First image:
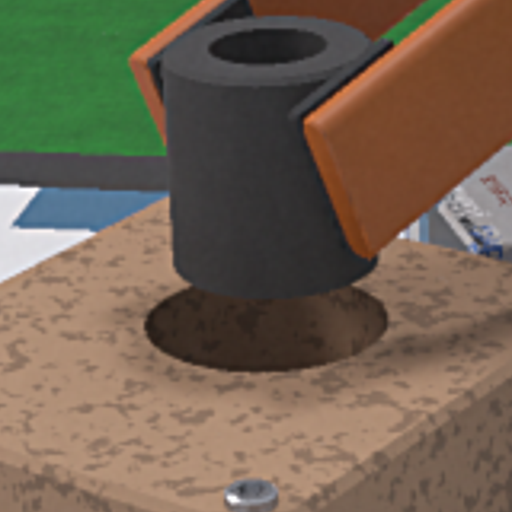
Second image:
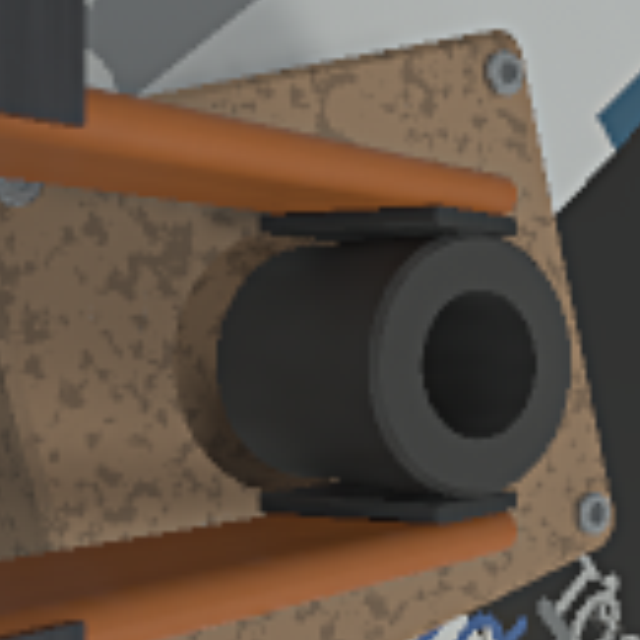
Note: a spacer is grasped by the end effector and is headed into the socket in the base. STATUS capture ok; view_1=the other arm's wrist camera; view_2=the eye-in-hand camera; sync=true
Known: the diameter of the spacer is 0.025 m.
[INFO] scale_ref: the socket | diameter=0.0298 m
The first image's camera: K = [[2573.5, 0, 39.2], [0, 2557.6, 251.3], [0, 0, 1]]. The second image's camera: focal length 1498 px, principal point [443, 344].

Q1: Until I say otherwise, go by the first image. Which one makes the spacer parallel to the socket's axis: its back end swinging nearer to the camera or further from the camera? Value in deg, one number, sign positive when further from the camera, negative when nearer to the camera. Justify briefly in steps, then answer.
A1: Leading end at [275, 258]
20 mm back along its center line: [269, 102]
If it were straight, that would be at [270, 102]
The difference has a component of 0.0 px further from the camera
At about 2.77 px/mm, that's 0.0 / 2.77 = 0.0 mm
Its back end leans asin(0.0 / 20) = 0° that way
Answer: 0
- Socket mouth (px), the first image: [266, 321]
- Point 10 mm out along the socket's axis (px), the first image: [263, 245]
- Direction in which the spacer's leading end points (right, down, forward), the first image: [0.07, 0.92, 0.38]
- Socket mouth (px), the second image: [291, 361]
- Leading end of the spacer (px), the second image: [317, 361]
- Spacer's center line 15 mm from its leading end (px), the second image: [402, 362]
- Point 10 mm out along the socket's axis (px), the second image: [342, 361]
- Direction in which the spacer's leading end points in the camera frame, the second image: [-0.63, 0.00, 0.78]
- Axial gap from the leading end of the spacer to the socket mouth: 7.8 mm
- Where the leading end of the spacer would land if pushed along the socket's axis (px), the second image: [277, 360]
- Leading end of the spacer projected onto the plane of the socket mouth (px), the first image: [277, 317]
